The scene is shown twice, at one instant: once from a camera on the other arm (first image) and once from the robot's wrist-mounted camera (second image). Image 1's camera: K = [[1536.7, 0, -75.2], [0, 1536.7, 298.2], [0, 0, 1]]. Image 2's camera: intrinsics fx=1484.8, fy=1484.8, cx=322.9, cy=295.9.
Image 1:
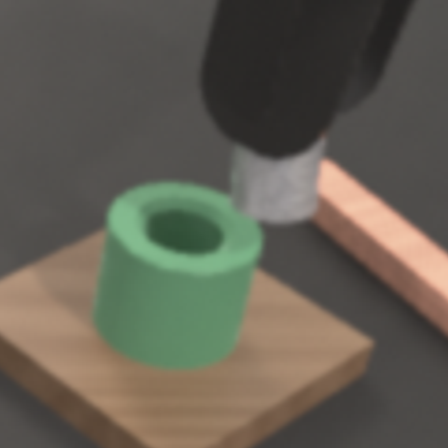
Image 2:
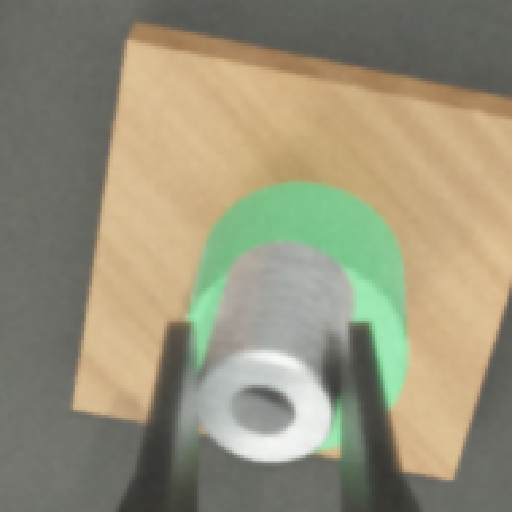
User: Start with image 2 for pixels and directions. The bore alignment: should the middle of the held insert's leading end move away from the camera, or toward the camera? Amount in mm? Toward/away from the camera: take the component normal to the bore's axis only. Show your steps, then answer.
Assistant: Image 2: leading end at (290, 295), bore at (294, 359)
Image 1: leading end at (273, 204), bore at (185, 225)
Let g be the gap along the axis, d the offset away from image 2's camera, and s the offset to the right in image 2
s ≈ -1.2 mm
In image 2 it looks -7.1 mm out along the axis: 0.5 g + 0.86 d + 0.01 s = -7.1
In image 1 it looks 6.5 mm out along the axis: 0.83 g + 0.27 d - 0.49 s = 6.5
Solving: g = 12.1 mm, d = -15.3 mm
=> Away, 15.3 mm

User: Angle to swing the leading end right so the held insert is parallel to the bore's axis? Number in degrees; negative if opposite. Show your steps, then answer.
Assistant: Leading end at (290, 295)
10 mm back along its center line: (276, 352)
If it were straight, that would be at (285, 339)
The difference has a component of 7.8 px left
At about 9.43 px/mm, that's 7.8 / 9.43 = 0.8 mm
Its tail end leans asin(0.8 / 10) = 5° that way, so its leading end points right
=> -5

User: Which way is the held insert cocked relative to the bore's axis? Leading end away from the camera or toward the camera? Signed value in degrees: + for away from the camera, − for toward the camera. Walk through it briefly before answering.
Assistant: If it were straight, the held insert would be seen about 28° from end-on
It's seen about 39° from end-on
Its tail end leans 39 - 28 = 11° away from the camera, so its leading end points toward the camera
=> -11
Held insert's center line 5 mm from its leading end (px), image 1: (275, 177)
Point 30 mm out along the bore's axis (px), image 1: (215, 82)
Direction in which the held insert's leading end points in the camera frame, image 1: [0.01, 0.89, 0.46]
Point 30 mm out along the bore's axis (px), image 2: (282, 502)
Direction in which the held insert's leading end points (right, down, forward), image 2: [0.12, -0.61, 0.78]
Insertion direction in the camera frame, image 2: [0.03, -0.46, 0.88]
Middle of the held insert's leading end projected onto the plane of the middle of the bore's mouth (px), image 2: (294, 248)
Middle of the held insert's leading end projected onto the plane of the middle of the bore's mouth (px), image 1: (259, 259)

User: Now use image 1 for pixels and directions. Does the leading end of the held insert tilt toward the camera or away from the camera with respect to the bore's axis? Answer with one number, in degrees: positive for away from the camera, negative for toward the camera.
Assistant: -9

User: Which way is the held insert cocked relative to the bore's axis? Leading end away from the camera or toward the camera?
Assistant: Toward
